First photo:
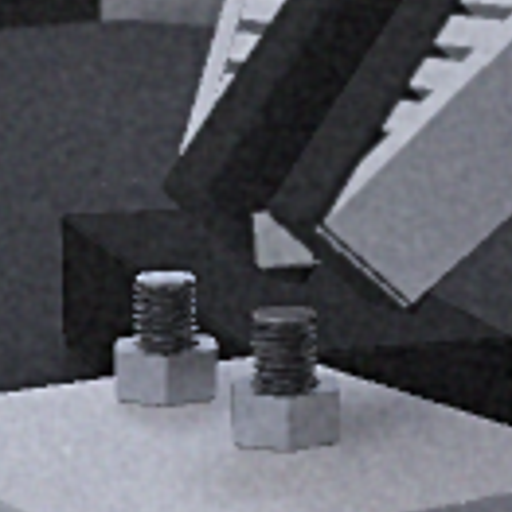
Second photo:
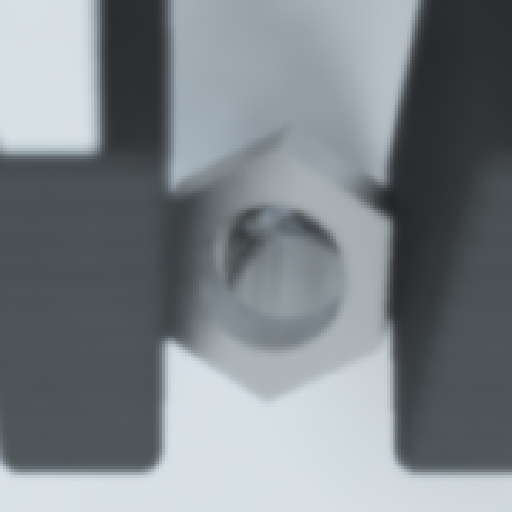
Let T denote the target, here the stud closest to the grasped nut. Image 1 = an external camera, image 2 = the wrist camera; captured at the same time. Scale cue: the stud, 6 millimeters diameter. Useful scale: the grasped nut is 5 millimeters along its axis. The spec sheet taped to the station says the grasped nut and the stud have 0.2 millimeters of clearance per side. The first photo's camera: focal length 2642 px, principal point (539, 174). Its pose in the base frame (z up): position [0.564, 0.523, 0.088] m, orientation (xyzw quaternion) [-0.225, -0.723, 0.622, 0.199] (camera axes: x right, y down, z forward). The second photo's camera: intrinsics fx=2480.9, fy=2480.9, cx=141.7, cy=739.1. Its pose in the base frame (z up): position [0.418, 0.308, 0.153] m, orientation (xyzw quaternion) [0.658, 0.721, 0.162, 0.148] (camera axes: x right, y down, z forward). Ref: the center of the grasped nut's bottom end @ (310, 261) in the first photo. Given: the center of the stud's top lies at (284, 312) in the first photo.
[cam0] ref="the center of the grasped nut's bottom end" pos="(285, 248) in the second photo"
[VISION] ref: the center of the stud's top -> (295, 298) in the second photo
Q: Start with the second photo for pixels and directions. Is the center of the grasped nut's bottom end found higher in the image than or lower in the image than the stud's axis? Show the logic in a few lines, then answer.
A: Leading end at (285, 248), stud at (295, 298)
Gap along the axis ≈ 4.2 mm
Pushed straight on, it lands at (280, 225)
Its miss has a component of 73.2 px up in the image
Scale that way ≈ 21.4 px/mm
Offset = 73.2 / 21.4 = 3.4 mm
Answer: Higher
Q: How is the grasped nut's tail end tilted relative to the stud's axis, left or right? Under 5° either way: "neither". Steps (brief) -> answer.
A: Leading end at (285, 248)
10 mm back along its center line: (258, 311)
If it were straight, that would be at (298, 309)
The difference has a component of 39.3 px left
At about 24.58 px/mm, that's 39.3 / 24.58 = 1.6 mm
Its tail end leans asin(1.6 / 10) = 9° that way, so its leading end points right
Answer: Left
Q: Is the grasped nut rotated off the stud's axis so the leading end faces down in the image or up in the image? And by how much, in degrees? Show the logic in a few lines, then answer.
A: Leading end at (285, 248)
10 mm back along its center line: (258, 311)
If it were straight, that would be at (298, 309)
The difference has a component of 2.6 px down in the image
At about 24.04 px/mm, that's 2.6 / 24.04 = 0.1 mm
Its tail end leans asin(0.1 / 10) = 1° that way, so its leading end points up in the image
Answer: 1° up
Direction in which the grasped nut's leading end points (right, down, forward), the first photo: [0.10, 0.99, 0.03]
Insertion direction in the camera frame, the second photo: [0.00, -0.43, 0.90]
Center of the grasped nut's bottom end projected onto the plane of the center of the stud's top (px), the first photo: (310, 306)
